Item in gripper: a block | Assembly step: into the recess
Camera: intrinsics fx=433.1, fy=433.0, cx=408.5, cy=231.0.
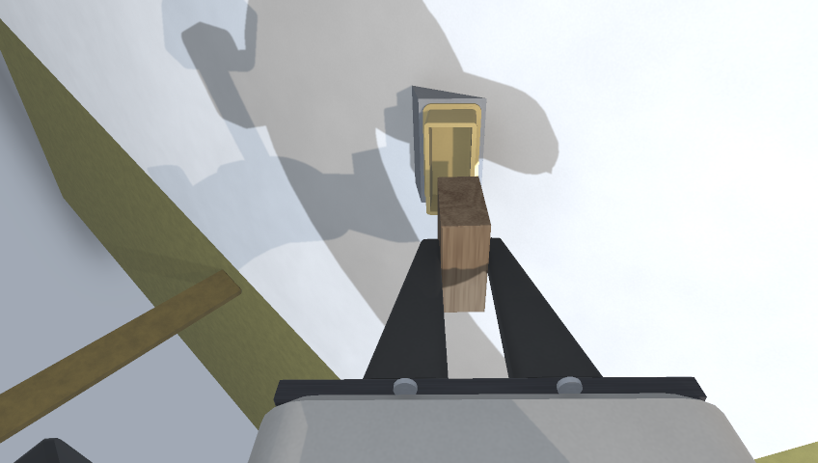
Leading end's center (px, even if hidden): [456, 217]
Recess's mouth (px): [449, 172]
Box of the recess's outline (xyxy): [428, 127, 472, 212]
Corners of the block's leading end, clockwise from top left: [438, 177], [476, 176], [473, 252], [439, 253]
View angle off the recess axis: 26 degrees
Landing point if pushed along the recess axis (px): [457, 205]
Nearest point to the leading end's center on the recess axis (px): [448, 183]

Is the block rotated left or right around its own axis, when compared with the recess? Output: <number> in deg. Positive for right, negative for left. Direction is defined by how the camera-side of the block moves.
0

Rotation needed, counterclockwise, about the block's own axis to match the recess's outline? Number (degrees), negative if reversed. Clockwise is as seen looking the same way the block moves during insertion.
0

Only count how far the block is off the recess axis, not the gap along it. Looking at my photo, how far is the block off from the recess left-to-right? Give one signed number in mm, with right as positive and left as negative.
+3.8 mm

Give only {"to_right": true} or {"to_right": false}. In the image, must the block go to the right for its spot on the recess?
{"to_right": false}

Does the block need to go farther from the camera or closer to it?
Closer to the camera, by 14.5 mm.

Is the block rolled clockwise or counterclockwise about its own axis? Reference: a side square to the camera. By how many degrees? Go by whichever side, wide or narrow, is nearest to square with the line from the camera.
Clockwise, 8 degrees

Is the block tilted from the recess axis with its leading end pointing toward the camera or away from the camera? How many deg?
0 degrees

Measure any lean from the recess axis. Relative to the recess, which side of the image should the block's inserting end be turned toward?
Right

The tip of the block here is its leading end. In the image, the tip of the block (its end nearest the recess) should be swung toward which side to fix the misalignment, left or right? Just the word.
right
